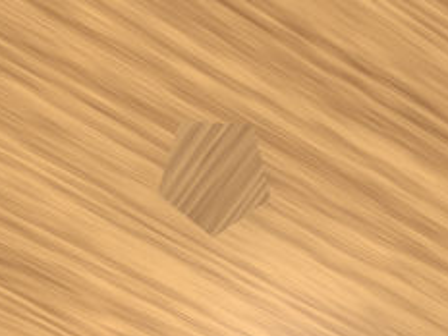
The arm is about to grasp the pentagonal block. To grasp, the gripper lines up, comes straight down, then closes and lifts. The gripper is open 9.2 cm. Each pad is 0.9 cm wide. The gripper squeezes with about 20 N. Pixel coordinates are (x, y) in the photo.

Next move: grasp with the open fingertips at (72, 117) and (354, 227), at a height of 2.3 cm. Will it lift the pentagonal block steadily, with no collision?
No.
